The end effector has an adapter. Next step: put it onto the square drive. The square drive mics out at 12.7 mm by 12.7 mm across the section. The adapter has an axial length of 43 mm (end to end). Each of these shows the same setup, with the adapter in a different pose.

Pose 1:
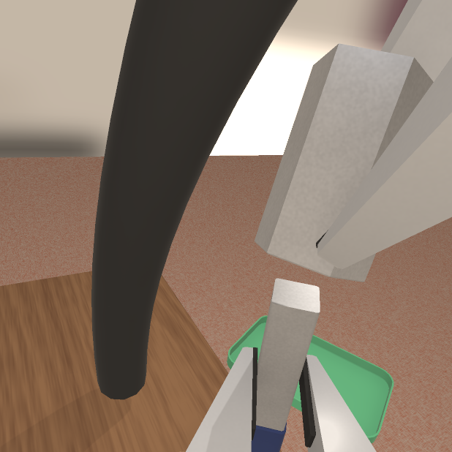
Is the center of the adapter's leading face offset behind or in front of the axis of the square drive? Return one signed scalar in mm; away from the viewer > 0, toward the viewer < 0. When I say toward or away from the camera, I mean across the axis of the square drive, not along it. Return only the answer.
-4.2
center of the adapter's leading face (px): [306, 261]

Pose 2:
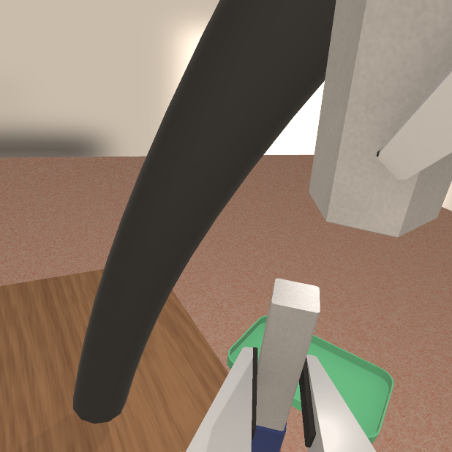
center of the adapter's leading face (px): [369, 205]

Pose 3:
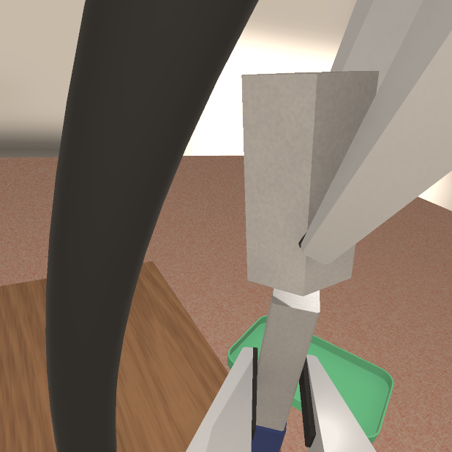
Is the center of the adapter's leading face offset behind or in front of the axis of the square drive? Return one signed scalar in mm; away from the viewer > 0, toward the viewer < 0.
-1.4
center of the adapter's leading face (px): [295, 265]

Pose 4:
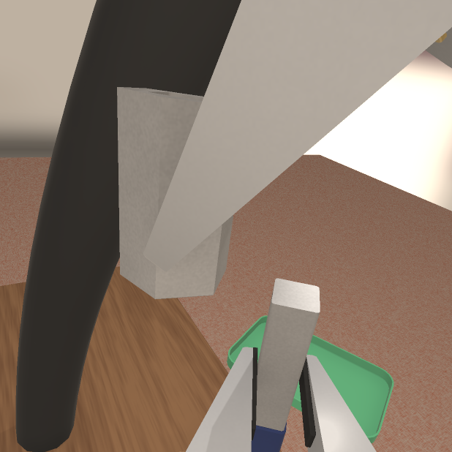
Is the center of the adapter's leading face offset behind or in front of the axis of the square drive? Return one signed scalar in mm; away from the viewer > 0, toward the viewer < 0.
0.4
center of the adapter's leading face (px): [175, 272]

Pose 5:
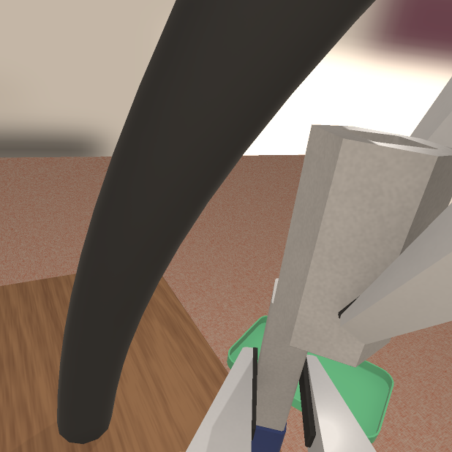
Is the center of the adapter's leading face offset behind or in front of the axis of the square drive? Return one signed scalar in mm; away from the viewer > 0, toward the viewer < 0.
-9.6
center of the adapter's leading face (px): [328, 324]

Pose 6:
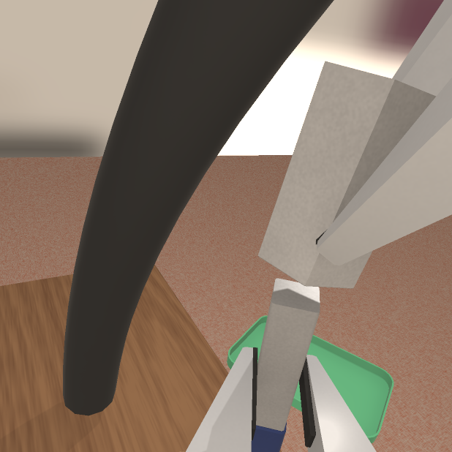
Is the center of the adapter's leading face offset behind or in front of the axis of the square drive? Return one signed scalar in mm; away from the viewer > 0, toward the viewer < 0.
2.0
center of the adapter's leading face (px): [305, 260]

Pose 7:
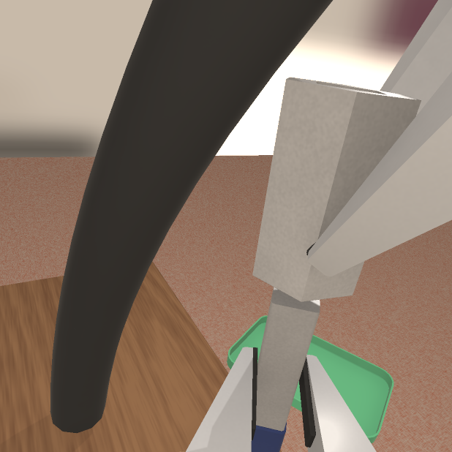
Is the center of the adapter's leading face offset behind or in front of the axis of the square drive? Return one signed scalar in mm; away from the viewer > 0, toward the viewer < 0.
0.0
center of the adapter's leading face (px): [302, 271]

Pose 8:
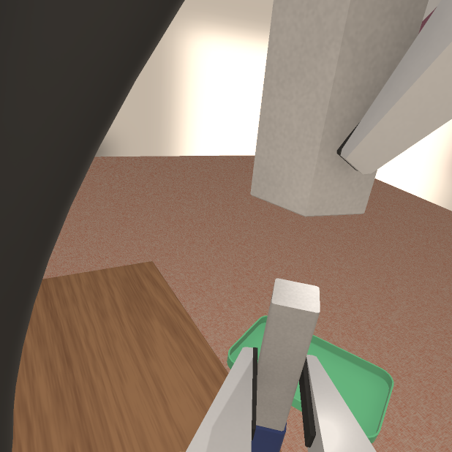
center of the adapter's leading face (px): [307, 194]
